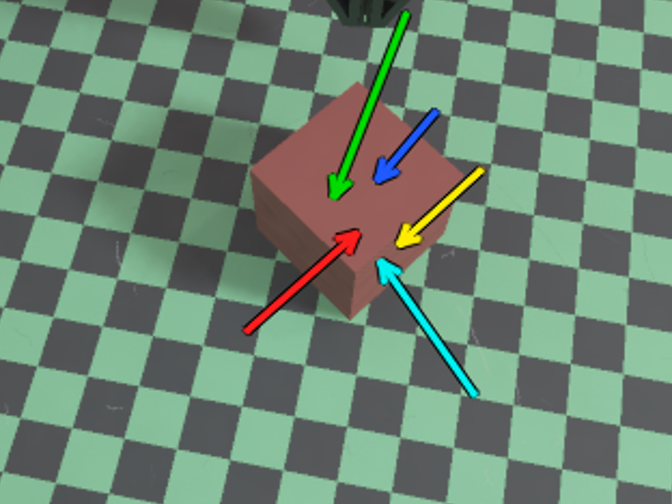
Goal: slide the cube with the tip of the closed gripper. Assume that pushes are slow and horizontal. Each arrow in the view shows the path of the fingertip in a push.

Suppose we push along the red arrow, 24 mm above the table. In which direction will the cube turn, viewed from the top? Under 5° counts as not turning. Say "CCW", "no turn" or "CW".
CCW
